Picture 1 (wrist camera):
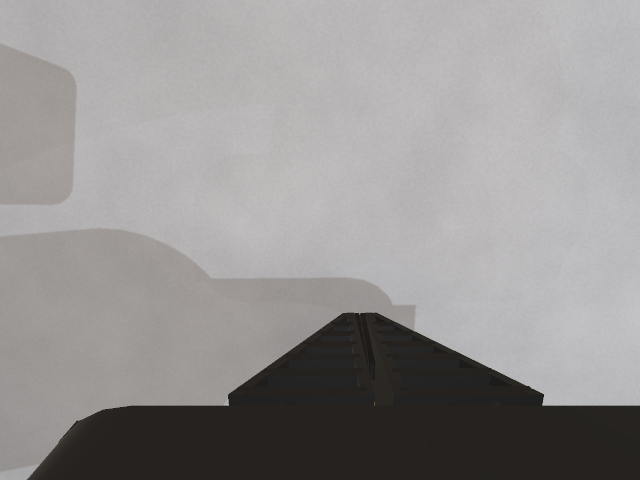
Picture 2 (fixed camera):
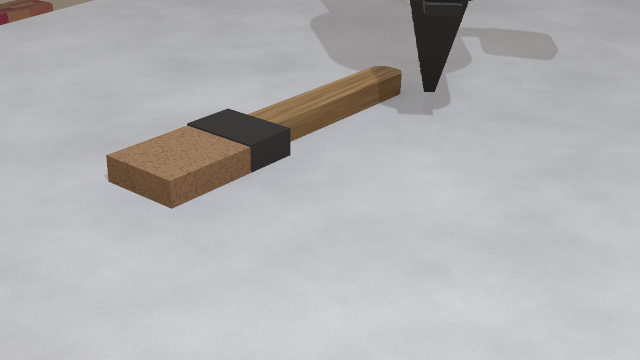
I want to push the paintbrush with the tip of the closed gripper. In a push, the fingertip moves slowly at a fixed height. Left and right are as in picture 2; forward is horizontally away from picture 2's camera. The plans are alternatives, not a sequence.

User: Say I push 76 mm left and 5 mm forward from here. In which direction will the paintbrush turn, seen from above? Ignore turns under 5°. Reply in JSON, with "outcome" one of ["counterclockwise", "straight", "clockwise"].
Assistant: {"outcome": "counterclockwise"}

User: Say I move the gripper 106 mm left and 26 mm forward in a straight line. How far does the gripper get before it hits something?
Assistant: About 12 mm

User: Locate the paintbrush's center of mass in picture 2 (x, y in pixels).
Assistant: (263, 130)
